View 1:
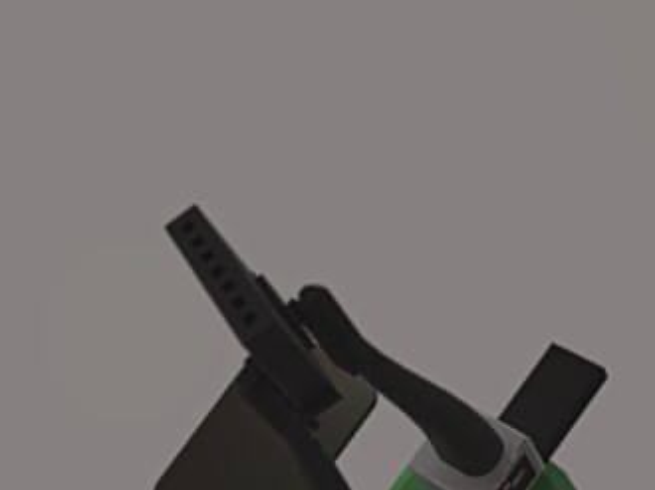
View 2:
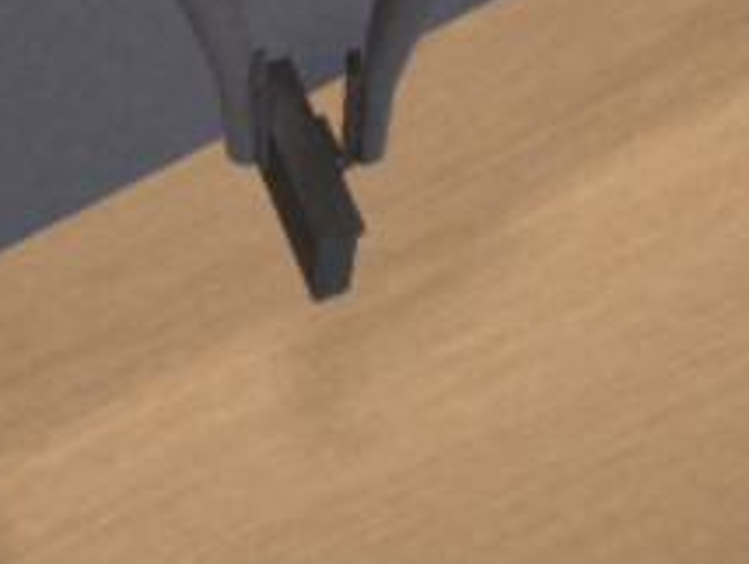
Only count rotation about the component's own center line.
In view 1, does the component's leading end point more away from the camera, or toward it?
toward
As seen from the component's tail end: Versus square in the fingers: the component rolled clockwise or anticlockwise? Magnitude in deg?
anticlockwise, 20.9 degrees
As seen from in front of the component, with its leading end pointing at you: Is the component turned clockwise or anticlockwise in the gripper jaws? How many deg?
clockwise, 20.9 degrees
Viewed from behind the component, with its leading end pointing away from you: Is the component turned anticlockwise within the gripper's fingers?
yes
